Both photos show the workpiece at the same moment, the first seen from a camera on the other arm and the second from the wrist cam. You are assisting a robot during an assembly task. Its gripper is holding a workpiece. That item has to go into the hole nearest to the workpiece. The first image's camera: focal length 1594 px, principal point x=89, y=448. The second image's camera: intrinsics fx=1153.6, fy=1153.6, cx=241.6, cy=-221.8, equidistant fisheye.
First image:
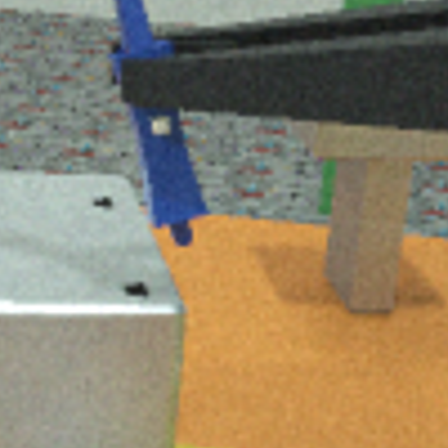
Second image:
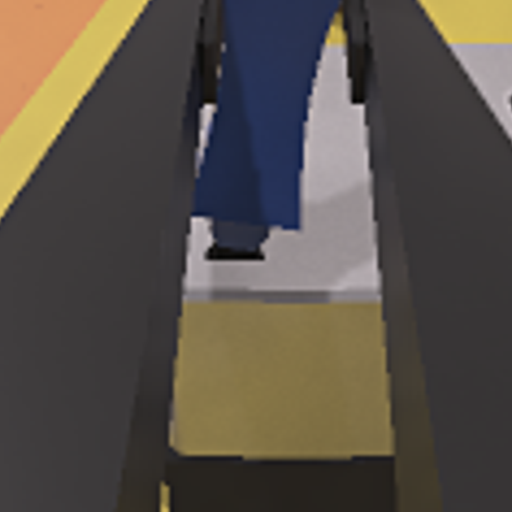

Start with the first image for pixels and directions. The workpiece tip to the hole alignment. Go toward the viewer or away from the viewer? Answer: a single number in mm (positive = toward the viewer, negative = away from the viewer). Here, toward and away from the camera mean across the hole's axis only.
+2
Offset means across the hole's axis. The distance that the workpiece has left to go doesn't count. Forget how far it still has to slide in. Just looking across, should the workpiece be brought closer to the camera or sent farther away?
closer
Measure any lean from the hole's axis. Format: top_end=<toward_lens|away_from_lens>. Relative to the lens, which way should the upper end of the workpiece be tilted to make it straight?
top_end=toward_lens
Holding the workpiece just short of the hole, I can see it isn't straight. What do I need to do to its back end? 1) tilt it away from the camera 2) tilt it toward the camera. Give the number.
2
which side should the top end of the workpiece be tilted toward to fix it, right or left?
right
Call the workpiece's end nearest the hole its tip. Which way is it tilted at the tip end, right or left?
right
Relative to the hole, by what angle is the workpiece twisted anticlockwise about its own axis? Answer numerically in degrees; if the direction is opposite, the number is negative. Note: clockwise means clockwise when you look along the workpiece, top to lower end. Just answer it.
0
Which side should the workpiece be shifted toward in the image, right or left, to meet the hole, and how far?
Left, 8 mm
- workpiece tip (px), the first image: x=183, y=245
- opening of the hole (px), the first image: x=135, y=289
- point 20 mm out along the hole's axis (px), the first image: x=143, y=182
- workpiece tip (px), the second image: x=236, y=244
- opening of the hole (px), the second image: x=234, y=249
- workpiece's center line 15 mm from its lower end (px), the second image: x=256, y=130
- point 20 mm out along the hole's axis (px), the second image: x=231, y=127
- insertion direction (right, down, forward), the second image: [0.01, 0.94, 0.33]
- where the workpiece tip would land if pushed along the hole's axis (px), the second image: x=237, y=294
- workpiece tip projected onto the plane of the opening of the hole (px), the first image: x=180, y=289
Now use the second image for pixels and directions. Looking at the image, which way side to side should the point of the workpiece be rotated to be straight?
Right
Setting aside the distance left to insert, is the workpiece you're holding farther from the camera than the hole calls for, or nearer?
Nearer
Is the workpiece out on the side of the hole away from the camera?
No
